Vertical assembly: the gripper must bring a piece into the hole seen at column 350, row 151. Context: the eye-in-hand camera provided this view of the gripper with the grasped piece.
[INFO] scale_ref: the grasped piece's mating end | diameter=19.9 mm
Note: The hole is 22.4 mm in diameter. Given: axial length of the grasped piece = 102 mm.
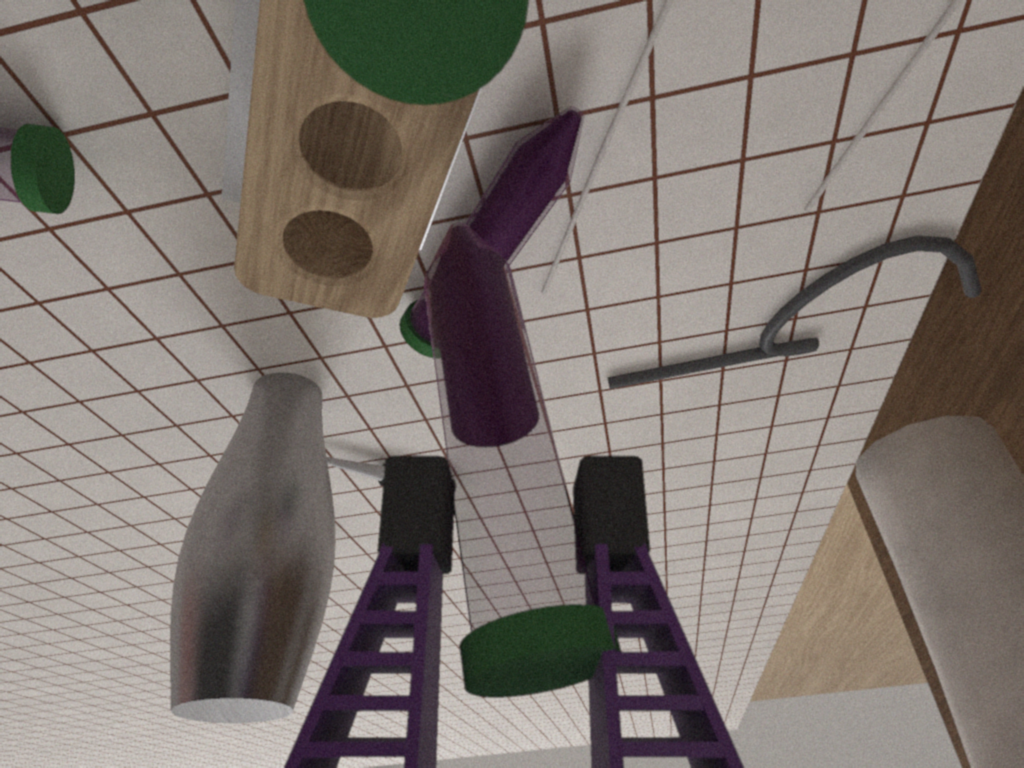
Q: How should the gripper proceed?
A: Swing the piece's rear end 6° to the left, pivoting on its leading end. Move the piece 2.52 cm to the left and 1.36 cm nearer to the camera. Then push it straight in.
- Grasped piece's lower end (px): (458, 230)
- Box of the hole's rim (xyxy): [298, 103, 401, 193]
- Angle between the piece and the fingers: 15°
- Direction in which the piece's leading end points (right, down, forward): [-0.17, -0.79, 0.59]
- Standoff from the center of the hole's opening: 0.68 cm
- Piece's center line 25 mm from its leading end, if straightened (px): (459, 306)
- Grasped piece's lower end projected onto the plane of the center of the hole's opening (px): (458, 212)
